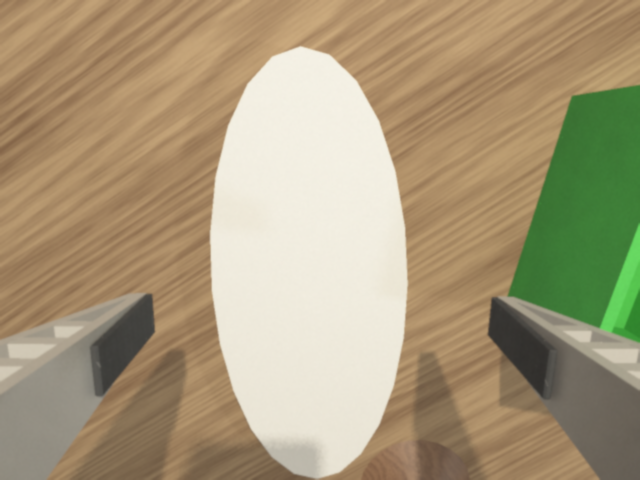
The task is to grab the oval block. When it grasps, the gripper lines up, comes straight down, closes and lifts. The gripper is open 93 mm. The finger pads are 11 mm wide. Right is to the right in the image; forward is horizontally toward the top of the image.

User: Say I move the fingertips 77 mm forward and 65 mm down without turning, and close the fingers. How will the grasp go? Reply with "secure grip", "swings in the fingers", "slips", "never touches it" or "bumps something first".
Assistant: slips
